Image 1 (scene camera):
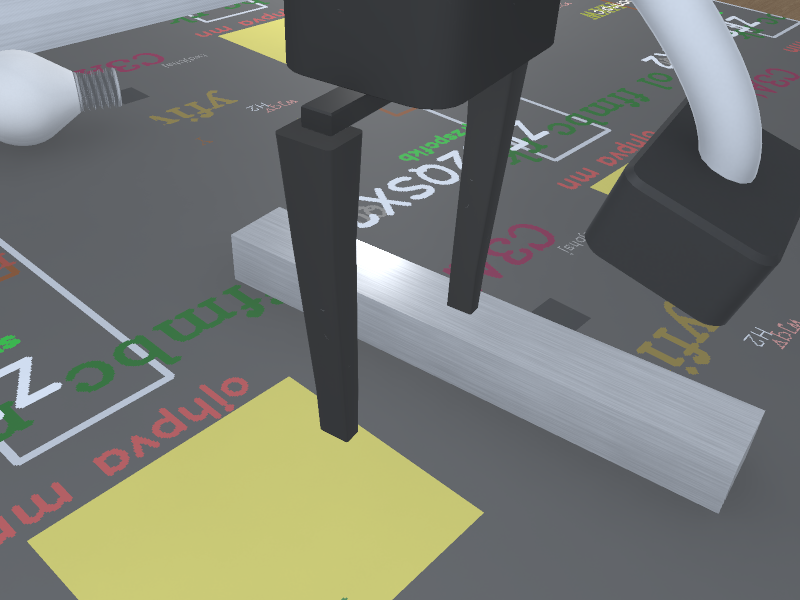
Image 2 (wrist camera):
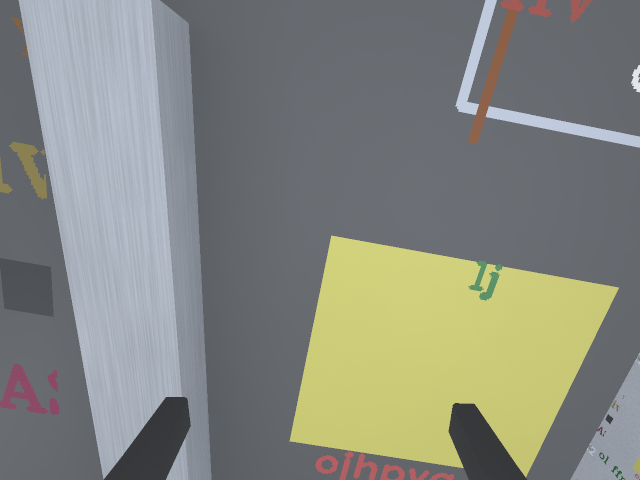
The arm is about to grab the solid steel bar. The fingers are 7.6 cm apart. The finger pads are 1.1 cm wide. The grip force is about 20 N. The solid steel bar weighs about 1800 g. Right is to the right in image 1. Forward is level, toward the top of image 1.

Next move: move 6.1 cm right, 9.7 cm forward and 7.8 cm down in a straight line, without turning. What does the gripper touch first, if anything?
The solid steel bar
